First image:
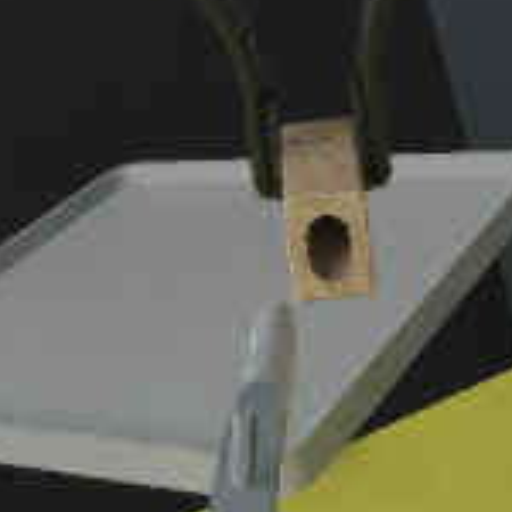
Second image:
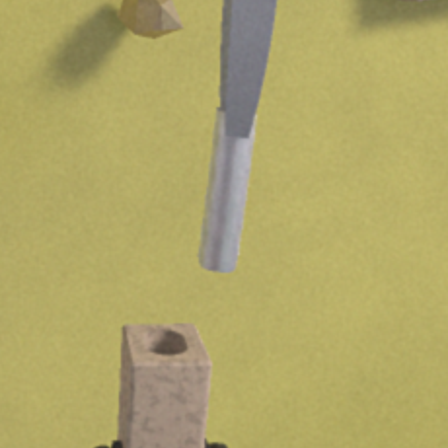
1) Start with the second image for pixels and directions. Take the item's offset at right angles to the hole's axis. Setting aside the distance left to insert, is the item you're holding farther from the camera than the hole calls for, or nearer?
Farther
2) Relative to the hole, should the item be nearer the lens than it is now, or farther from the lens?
Nearer
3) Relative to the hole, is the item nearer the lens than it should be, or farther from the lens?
Farther
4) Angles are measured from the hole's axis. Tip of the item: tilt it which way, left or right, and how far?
4° to the right
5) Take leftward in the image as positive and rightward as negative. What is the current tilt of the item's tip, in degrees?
4°
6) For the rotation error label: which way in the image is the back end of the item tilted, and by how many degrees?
Right, 4°
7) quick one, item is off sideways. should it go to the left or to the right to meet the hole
to the left
